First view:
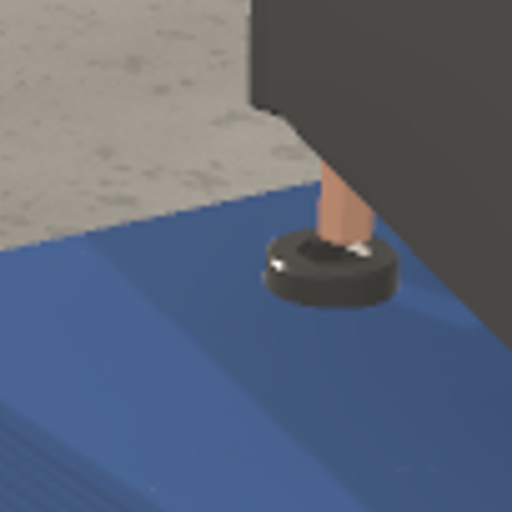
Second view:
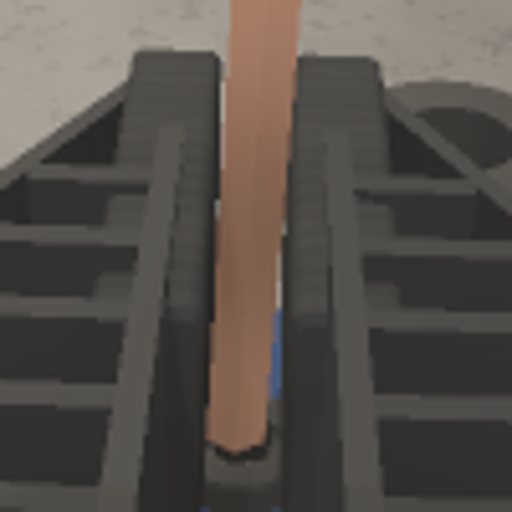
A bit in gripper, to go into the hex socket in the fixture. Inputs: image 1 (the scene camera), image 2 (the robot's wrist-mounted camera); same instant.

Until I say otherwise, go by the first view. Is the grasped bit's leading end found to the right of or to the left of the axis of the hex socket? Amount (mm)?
1.0 mm right
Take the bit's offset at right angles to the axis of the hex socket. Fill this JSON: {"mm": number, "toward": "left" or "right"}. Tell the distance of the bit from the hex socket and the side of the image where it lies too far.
{"mm": 1.0, "toward": "right"}
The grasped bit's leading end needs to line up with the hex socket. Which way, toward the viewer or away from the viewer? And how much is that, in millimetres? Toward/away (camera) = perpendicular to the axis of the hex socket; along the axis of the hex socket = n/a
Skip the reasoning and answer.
1.2 mm away
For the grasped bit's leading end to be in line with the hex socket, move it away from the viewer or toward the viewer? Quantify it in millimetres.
1.2 mm away
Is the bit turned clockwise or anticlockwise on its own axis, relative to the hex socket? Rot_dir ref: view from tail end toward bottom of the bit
Anticlockwise
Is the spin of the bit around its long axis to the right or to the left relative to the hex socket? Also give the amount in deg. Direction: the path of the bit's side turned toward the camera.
13° right
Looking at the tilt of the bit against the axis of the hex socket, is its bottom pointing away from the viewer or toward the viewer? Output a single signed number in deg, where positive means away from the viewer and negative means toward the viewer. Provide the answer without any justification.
-1
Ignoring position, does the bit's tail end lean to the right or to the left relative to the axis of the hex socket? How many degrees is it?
1° right
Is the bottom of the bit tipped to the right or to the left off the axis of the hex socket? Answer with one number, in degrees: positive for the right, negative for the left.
-1
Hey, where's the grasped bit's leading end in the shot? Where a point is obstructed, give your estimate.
(345, 236)
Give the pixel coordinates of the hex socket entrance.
(332, 251)
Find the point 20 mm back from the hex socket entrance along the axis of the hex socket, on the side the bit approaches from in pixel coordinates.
(342, 33)
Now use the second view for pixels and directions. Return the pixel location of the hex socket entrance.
(239, 436)
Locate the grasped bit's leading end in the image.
(235, 432)
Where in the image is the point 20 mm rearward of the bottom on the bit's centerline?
(250, 227)
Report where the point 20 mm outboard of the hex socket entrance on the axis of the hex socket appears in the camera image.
(246, 235)
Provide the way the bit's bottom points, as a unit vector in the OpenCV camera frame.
[-0.06, 0.80, 0.60]
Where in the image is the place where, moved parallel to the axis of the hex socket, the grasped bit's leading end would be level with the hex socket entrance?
(235, 449)
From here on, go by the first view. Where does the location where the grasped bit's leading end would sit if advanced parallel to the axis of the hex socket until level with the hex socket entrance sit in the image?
(344, 256)
